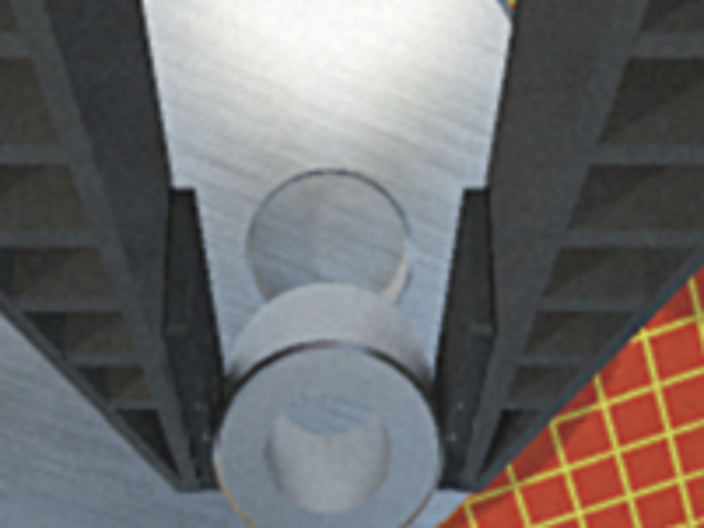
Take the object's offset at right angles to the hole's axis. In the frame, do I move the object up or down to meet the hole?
up
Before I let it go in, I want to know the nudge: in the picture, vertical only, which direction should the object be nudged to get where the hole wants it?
Up
